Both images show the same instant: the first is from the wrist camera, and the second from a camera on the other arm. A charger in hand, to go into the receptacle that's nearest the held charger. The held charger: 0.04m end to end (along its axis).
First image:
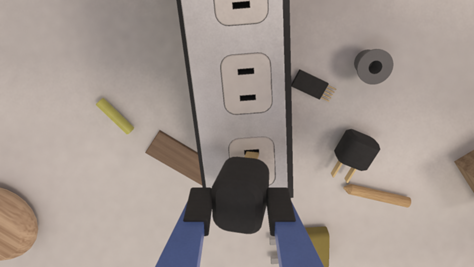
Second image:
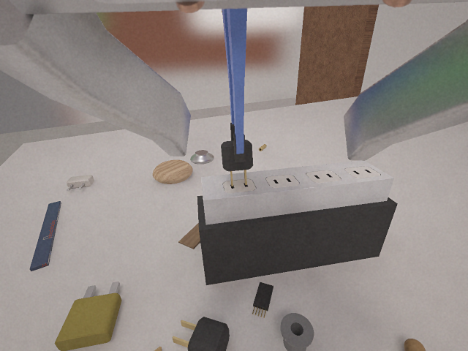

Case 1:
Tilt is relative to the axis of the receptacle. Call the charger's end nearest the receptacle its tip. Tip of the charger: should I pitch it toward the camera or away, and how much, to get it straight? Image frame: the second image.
Away, 12°
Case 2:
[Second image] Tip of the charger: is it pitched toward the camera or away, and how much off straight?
Toward, 12°
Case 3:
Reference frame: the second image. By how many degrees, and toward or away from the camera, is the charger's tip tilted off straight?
12 degrees, toward the camera.
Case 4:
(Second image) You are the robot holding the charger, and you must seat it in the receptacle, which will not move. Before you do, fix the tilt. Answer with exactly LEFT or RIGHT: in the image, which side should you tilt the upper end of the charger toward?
RIGHT
